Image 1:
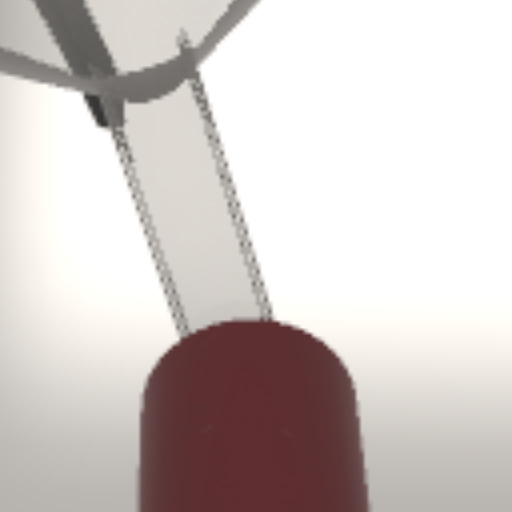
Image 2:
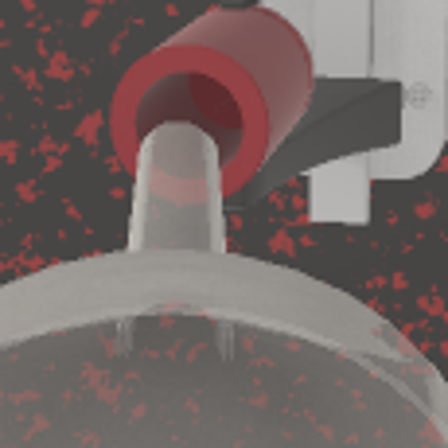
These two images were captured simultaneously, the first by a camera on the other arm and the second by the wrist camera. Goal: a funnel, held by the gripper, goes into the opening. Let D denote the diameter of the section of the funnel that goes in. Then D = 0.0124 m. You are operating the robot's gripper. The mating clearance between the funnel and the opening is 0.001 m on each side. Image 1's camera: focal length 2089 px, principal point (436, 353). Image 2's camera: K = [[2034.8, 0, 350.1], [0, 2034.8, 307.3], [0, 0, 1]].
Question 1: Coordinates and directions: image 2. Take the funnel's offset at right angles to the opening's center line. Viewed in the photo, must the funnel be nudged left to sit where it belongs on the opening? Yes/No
Yes

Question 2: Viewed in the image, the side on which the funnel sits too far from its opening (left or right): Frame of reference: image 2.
Right

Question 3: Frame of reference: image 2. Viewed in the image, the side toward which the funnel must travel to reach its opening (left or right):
Left

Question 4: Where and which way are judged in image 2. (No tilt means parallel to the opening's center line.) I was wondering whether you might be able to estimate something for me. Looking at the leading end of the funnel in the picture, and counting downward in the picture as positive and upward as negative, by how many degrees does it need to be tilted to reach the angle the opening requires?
+12°

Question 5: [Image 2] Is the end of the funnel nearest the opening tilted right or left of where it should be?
left

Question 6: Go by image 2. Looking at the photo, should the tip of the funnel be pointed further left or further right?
It should be pointed further right.

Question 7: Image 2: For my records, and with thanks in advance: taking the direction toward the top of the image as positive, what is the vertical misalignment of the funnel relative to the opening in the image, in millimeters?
-2 mm
